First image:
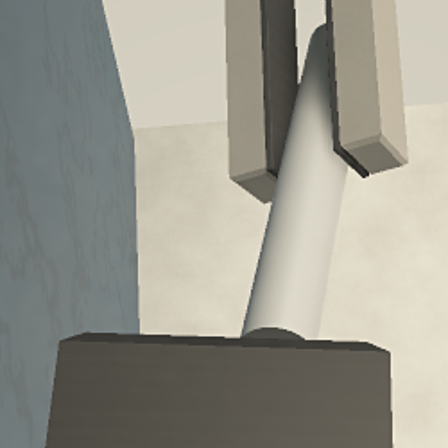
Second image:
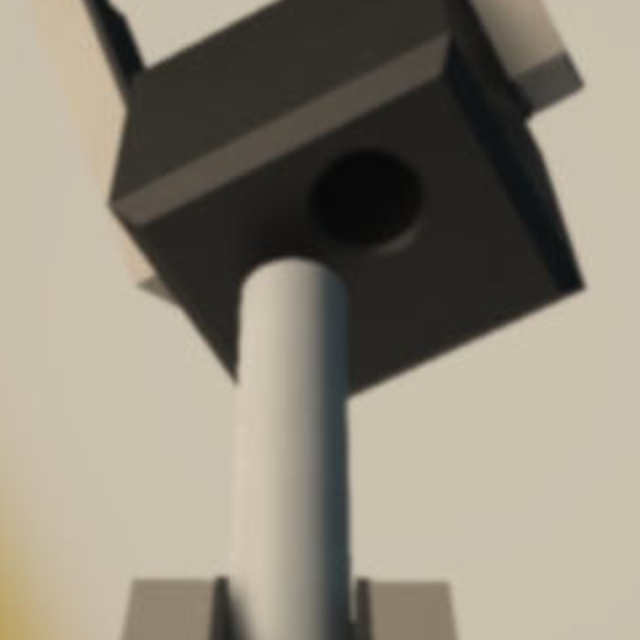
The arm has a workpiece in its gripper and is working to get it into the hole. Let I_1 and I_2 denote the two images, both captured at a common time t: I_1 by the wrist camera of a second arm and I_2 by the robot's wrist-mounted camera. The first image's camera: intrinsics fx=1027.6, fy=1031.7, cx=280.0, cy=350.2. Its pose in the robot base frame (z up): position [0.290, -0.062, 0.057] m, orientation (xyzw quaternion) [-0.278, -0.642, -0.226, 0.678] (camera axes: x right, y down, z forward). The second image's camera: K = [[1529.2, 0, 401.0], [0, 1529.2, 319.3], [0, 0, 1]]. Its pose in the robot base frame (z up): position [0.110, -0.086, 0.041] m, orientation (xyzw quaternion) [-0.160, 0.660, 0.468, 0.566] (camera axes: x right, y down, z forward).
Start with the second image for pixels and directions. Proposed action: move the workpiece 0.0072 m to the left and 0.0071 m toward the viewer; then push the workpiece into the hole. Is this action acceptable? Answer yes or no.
No. That move goes the wrong way. Swing the workpiece's back end 15 deg toward the viewer, pivoting on its tip. Shift the workpiece 0.0072 m to the right and 0.0071 m toward the viewer. Then guide it straight in.

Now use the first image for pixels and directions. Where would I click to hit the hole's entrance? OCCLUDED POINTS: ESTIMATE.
x=194, y=367

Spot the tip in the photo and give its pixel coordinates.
x=276, y=352

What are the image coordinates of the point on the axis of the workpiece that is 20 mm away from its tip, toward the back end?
x=300, y=236

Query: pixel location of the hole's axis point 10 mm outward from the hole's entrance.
x=199, y=292

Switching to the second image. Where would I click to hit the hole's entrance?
x=368, y=203

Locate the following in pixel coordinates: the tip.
x=294, y=296

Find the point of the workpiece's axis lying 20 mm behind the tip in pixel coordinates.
x=292, y=472

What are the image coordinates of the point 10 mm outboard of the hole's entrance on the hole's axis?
x=374, y=259

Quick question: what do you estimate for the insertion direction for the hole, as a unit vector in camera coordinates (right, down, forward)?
[-0.07, -0.54, 0.84]

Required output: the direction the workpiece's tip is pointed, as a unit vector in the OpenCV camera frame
[-0.04, -0.73, 0.68]

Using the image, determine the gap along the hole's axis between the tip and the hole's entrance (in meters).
0.0039 m

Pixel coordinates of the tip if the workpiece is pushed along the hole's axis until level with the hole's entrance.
x=294, y=275

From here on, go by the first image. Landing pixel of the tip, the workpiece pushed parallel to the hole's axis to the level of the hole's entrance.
x=275, y=382

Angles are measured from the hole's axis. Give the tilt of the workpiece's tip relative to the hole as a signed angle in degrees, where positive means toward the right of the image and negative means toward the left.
-8°

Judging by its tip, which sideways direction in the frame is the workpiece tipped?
Left

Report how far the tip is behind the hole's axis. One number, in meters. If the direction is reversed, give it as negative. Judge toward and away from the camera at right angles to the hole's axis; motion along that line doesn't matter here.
0.0030

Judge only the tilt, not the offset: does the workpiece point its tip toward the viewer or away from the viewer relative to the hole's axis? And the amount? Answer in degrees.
Toward, 12 deg

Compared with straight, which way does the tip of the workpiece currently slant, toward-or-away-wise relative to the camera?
Toward the camera
